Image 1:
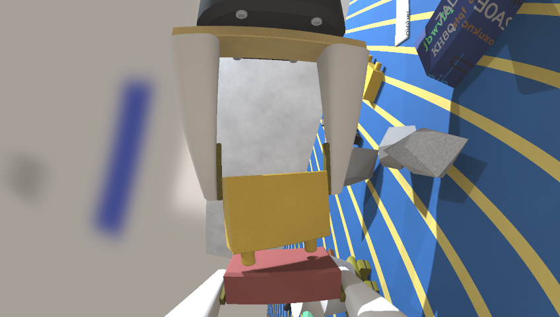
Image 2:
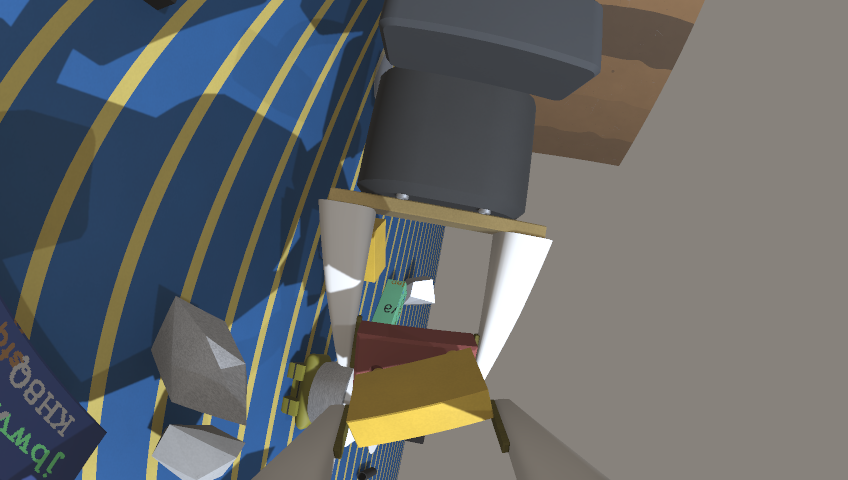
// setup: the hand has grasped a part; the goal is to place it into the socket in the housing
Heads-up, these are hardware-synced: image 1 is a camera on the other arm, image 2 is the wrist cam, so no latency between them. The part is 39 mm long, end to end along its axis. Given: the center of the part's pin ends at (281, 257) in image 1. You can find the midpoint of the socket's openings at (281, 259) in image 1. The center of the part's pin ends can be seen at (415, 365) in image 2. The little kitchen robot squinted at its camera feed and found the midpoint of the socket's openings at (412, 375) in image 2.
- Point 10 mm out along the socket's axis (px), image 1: (281, 241)
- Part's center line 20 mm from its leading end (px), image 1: (278, 216)
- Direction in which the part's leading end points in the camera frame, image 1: [0.07, 1.00, -0.07]
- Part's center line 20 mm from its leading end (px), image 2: (417, 391)
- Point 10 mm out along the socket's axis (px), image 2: (412, 387)
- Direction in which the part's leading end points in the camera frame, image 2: [-0.07, -0.17, 0.98]
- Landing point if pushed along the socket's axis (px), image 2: (415, 360)
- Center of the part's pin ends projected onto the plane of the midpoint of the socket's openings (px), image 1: (281, 265)

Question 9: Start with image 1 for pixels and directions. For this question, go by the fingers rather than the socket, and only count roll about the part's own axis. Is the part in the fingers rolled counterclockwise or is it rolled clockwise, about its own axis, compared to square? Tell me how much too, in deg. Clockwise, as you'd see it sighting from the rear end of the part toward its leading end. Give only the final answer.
12° counterclockwise

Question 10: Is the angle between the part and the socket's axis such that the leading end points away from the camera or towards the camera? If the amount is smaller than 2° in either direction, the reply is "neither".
neither

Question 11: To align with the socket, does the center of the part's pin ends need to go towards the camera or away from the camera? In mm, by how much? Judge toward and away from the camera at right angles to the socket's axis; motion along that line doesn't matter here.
8 mm away

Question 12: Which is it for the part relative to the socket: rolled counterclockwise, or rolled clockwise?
Counterclockwise

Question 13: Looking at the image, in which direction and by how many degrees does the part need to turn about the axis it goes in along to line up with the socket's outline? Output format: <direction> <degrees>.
clockwise 22
